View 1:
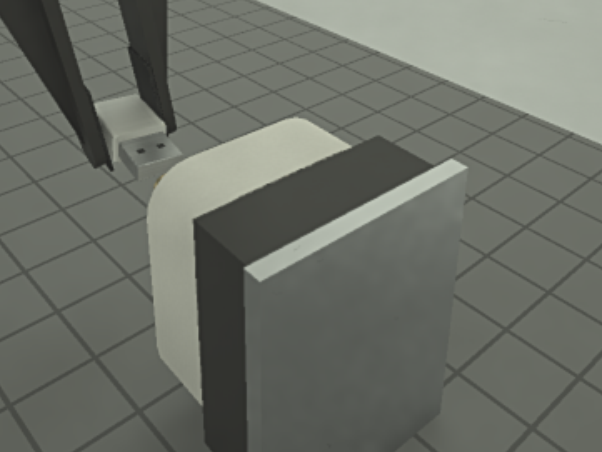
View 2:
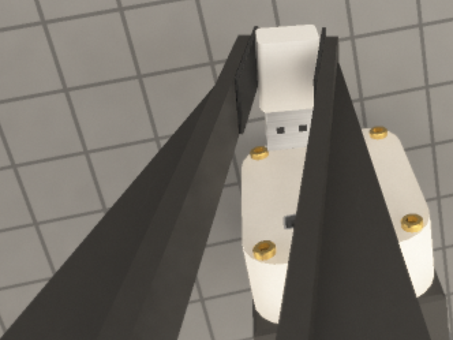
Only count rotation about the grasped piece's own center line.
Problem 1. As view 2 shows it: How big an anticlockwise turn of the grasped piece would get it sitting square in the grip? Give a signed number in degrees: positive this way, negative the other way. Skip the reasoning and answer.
-13

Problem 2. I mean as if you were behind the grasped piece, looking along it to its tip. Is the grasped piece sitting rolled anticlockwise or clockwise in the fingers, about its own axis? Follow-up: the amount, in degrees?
13 degrees anticlockwise
